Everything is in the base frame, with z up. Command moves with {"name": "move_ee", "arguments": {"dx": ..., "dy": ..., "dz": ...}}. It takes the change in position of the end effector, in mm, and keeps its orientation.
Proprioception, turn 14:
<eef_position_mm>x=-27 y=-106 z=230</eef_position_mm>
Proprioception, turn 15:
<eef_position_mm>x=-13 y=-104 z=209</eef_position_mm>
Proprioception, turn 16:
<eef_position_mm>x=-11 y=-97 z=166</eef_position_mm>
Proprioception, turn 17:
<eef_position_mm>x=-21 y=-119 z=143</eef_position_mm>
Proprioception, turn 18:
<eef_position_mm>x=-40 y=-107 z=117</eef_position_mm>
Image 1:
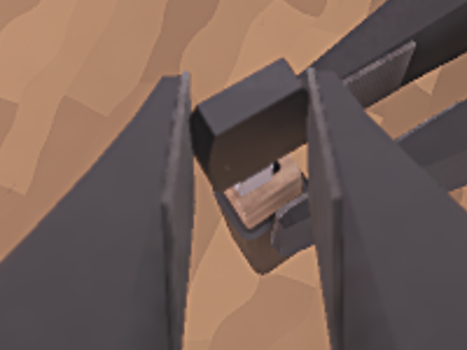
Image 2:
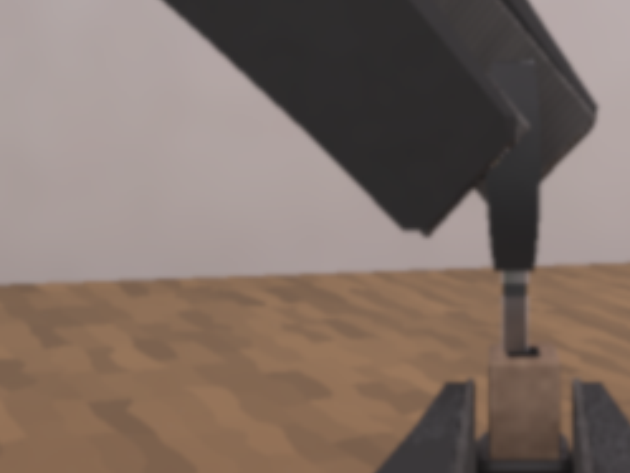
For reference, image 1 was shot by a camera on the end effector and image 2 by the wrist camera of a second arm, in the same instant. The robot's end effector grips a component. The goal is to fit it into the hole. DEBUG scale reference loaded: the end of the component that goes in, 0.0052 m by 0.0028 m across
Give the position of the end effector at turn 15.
x=-13 y=-104 z=209
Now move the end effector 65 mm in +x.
{"name": "move_ee", "arguments": {"dx": 65, "dy": 0, "dz": 0}}
